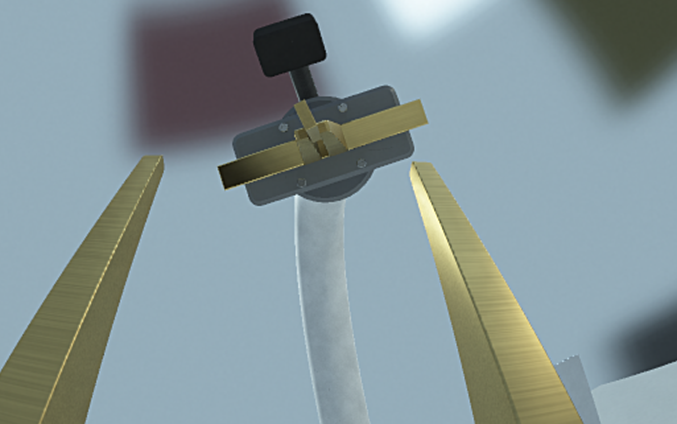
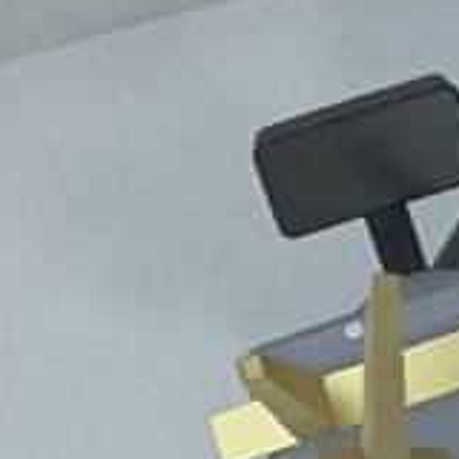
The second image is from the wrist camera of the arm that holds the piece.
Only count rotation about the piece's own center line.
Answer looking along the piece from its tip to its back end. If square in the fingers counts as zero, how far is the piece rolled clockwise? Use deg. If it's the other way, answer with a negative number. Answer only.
-8

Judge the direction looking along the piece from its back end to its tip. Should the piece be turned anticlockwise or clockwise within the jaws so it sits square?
Anticlockwise
